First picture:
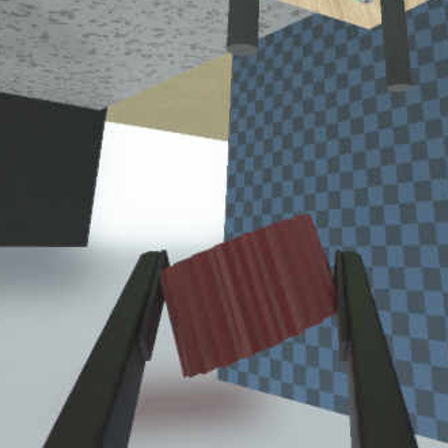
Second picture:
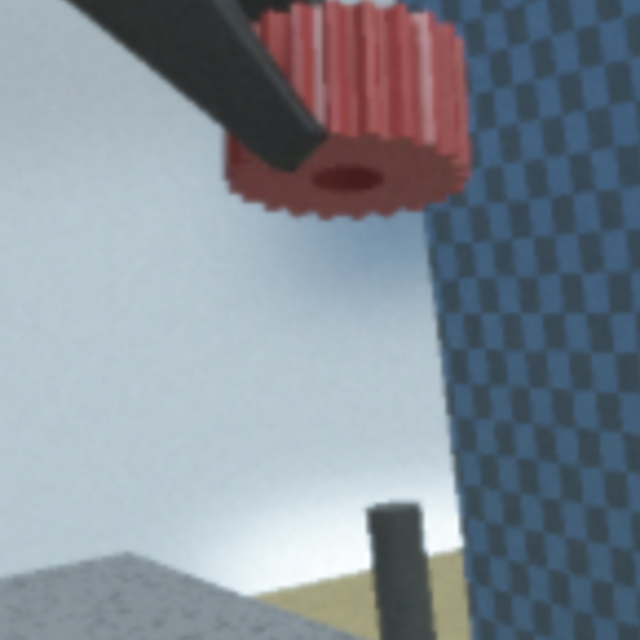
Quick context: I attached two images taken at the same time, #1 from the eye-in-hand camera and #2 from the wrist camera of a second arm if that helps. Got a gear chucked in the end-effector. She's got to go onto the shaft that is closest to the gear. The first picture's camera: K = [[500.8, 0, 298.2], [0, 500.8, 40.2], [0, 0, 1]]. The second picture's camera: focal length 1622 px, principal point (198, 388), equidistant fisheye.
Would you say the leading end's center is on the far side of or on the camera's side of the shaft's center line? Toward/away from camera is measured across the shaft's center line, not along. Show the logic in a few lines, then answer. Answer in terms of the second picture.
The second picture: leading end at (347, 179), shaft at (393, 506)
The first picture: leading end at (237, 243), shaft at (242, 49)
Let g be the gap along the axis, d the offset away from the second picture's camera, and s the offset to the right in the second picture
s ≈ -0.8 mm
In the second picture it looks 49.3 mm out along the axis: 0.98 g + 0.18 d = 49.3
In the first picture it looks 0.6 mm across the axis (right is positive): 0.91 d + 0.42 s = 0.6
Solving: g = 50.1 mm, d = 1.0 mm
=> Far side
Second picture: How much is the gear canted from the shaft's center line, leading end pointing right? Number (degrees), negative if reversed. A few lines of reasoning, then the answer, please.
Leading end at (347, 179)
20 mm back along its center line: (344, 59)
If it were straight, that would be at (330, 48)
The difference has a component of 12.5 px right
At about 6.55 px/mm, that's 12.5 / 6.55 = 1.9 mm
Its tail end leans asin(1.9 / 20) = 5° that way, so its leading end points left
=> -5
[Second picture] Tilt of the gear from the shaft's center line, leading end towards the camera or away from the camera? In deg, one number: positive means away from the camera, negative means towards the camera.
-20
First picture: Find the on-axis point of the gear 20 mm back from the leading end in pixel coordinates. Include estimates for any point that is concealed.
(264, 333)
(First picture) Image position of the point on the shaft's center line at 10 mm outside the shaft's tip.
(240, 84)
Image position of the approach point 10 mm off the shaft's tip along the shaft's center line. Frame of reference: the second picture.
(385, 441)
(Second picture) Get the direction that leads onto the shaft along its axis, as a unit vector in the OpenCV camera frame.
[0.13, 0.99, 0.09]
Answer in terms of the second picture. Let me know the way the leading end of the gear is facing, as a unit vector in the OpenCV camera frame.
[0.00, 0.97, -0.24]
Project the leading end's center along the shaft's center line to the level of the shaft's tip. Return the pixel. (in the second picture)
(387, 505)
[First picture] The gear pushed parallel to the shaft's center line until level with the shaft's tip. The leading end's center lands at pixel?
(244, 48)
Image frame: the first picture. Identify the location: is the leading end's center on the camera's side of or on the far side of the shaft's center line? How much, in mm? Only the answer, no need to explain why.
Camera's side, 1.2 mm
